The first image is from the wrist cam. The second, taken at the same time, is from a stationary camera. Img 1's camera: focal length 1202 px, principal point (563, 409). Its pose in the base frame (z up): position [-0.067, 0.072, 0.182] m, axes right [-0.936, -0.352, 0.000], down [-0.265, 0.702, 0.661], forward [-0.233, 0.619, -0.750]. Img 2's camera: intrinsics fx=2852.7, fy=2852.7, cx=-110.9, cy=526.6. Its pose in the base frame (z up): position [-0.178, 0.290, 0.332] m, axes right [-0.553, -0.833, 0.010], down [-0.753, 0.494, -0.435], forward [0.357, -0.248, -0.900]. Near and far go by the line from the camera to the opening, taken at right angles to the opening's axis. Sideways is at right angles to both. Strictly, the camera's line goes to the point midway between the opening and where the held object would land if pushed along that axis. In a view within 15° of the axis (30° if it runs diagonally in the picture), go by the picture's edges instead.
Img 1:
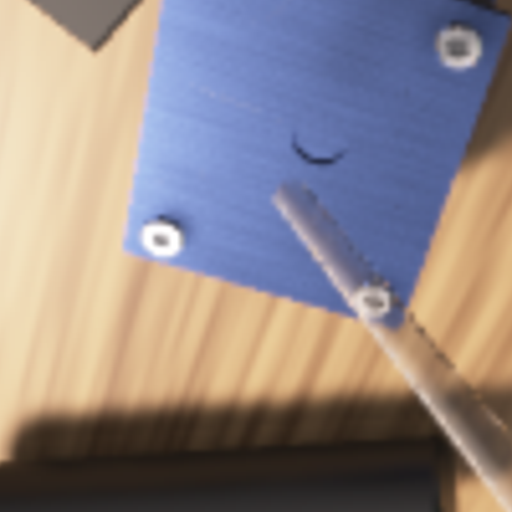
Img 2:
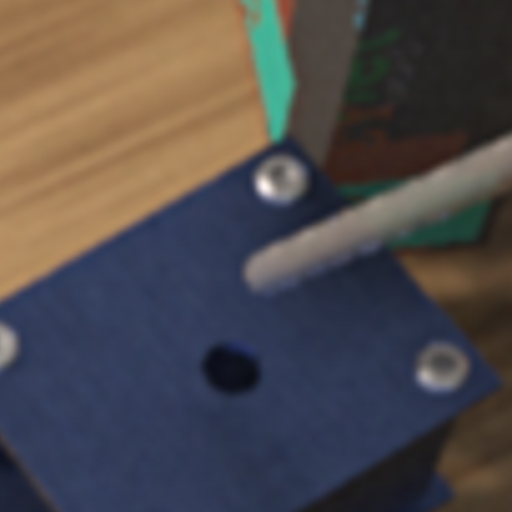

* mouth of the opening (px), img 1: (318, 141)
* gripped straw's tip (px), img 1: (292, 197)
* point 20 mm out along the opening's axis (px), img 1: (294, 219)
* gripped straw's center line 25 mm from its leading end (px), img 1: (365, 289)
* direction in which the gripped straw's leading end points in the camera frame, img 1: [-0.48, -0.53, 0.70]
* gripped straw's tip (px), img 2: (262, 274)
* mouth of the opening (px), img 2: (232, 368)
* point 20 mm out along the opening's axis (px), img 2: (253, 283)
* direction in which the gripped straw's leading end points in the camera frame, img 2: [-0.43, 0.17, 0.89]
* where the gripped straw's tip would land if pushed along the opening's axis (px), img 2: (243, 354)
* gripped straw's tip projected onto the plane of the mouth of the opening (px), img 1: (315, 125)
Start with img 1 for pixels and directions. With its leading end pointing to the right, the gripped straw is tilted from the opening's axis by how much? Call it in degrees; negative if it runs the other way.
-24.8
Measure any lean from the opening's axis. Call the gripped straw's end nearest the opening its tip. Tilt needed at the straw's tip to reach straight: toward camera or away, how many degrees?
Toward, 15.3°
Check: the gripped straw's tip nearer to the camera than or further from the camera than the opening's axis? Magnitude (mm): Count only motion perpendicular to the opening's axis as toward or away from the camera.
nearer, 2.2 mm
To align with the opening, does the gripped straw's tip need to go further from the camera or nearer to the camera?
further
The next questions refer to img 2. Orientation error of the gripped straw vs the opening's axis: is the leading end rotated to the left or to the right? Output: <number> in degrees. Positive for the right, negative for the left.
-28.0
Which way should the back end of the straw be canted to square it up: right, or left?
It should be canted left.
